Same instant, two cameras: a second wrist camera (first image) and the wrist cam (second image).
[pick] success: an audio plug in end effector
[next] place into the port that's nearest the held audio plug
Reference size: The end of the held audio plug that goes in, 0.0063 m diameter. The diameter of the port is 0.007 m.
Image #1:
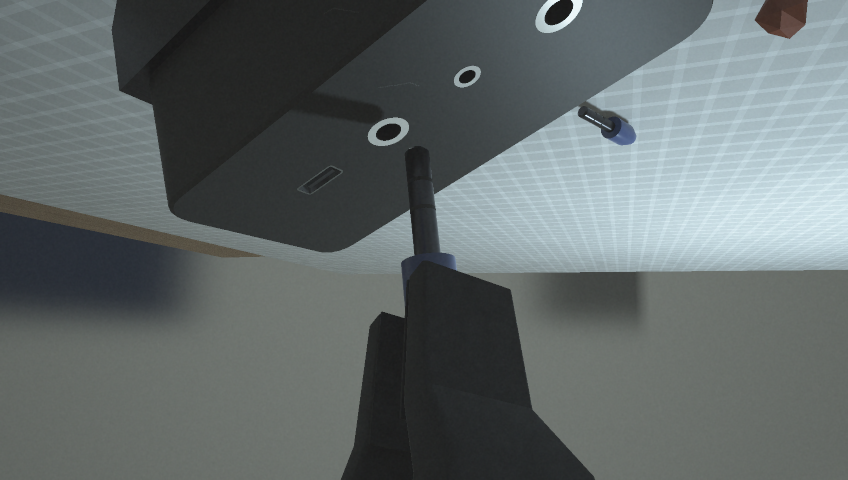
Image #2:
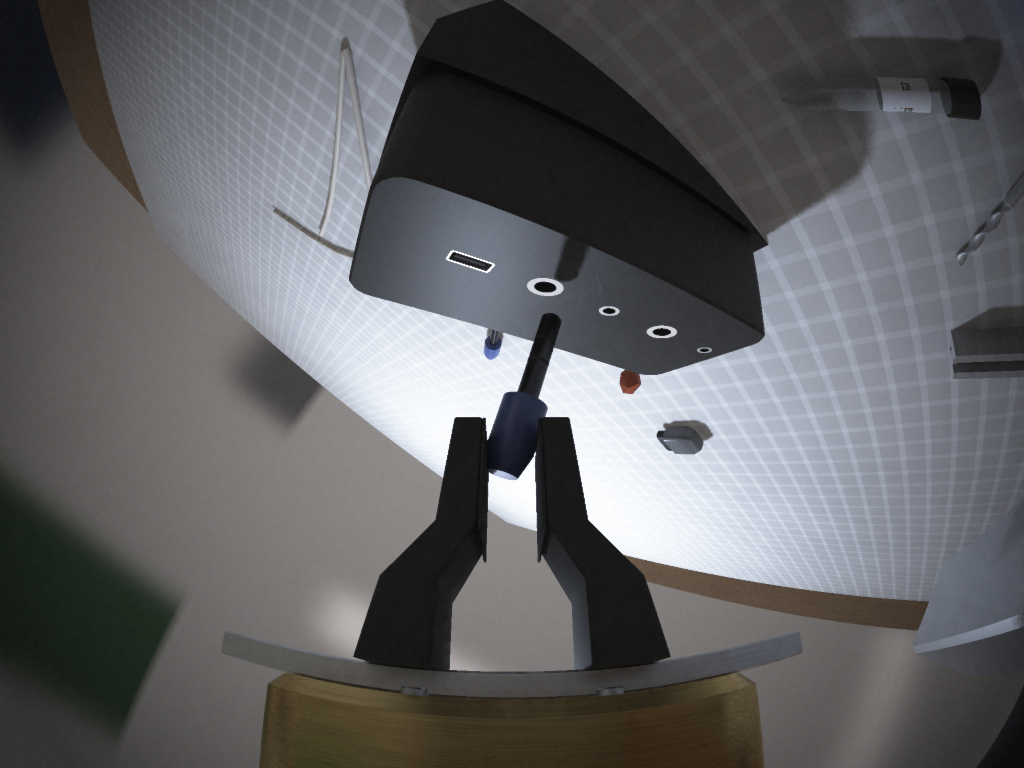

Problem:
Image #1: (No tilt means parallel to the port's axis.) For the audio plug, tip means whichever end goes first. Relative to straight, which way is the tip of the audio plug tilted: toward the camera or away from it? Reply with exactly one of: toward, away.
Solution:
toward

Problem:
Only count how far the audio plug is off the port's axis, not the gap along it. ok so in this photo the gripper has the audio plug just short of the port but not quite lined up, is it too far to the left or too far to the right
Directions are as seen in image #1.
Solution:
too far to the right

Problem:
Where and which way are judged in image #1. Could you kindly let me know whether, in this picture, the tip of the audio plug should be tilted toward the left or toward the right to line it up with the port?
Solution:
The tip should be tilted toward the left.

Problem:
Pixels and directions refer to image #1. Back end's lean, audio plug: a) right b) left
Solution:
b
